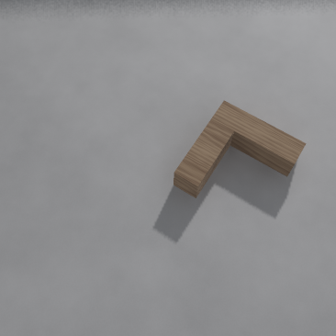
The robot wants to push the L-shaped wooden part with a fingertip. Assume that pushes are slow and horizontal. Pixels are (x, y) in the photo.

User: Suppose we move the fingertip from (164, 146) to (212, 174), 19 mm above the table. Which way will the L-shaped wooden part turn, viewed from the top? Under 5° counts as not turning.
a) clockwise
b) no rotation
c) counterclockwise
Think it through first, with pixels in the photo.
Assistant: In the photo, it goes mostly right.
The center of mass is at (233, 146). Projected to the push's height, it's at (234, 142).
The push's line passes below the center of mass.
Pushing right, below the center of mass, turns it counterclockwise.
Answer: c
